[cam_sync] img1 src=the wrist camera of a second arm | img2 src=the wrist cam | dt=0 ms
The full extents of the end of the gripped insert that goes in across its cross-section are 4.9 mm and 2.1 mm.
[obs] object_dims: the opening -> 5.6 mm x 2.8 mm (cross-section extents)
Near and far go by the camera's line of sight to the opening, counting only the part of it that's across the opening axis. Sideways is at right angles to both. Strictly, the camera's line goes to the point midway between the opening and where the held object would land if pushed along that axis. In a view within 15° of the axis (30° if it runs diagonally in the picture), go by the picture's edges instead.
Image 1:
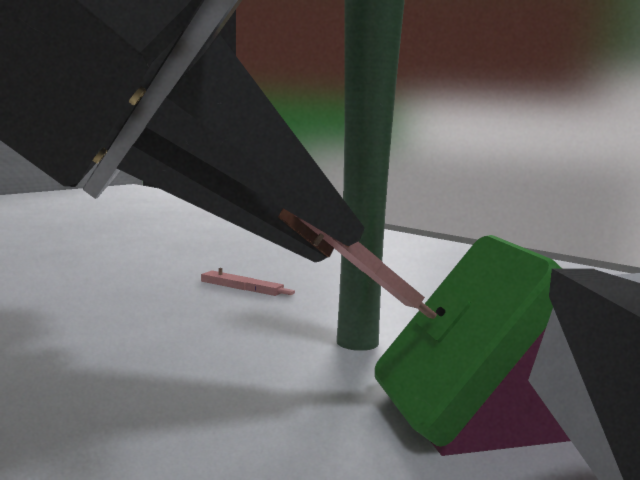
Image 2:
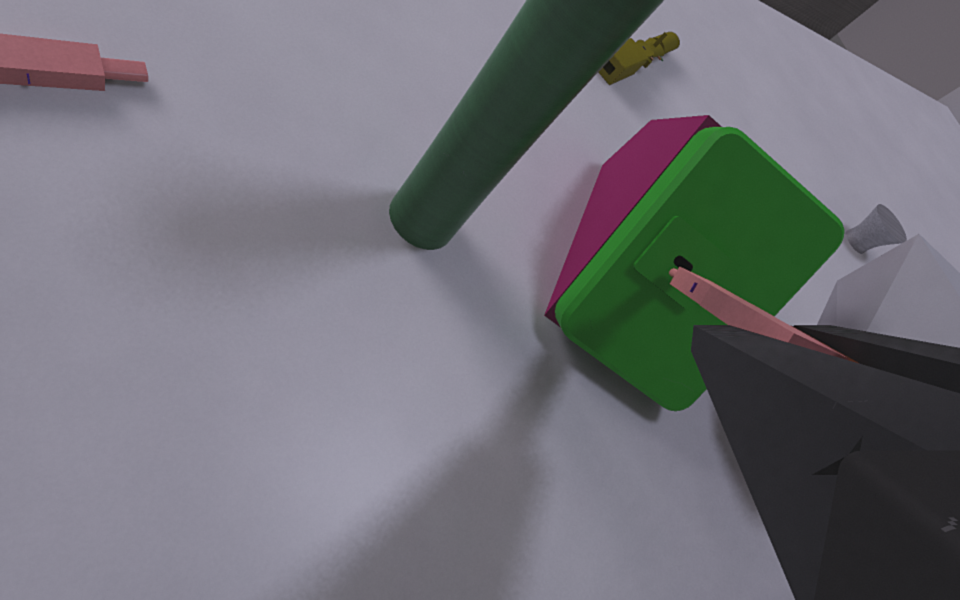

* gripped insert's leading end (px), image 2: (678, 274)
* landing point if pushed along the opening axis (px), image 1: (435, 318)
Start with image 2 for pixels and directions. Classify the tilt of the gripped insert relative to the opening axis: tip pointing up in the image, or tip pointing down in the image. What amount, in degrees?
0 degrees
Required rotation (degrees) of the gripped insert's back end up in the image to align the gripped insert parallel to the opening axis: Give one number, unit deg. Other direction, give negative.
0
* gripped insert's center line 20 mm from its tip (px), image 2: (710, 295)
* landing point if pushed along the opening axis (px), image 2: (675, 273)
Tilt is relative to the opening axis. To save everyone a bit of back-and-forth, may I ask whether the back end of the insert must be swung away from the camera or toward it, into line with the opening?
Away
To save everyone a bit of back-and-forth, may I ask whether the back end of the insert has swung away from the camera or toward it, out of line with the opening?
Toward
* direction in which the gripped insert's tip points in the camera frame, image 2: [0.00, -0.26, 0.97]
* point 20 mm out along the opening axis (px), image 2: (719, 285)
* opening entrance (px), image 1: (440, 311)
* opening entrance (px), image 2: (683, 264)
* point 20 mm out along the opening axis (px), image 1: (399, 277)
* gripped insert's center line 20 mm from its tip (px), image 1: (389, 280)
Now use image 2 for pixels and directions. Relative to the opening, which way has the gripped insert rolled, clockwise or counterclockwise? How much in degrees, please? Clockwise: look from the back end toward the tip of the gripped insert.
13 degrees counterclockwise
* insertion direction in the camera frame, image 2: [-0.03, -0.28, 0.96]
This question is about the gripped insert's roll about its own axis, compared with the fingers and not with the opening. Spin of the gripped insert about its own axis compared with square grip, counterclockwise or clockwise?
clockwise
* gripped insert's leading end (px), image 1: (432, 315)
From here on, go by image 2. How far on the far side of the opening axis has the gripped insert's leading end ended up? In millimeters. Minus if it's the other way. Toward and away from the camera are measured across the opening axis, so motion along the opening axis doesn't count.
-0.2
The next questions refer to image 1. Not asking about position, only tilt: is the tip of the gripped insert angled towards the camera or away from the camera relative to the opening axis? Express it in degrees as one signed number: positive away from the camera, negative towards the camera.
-2
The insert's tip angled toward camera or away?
toward
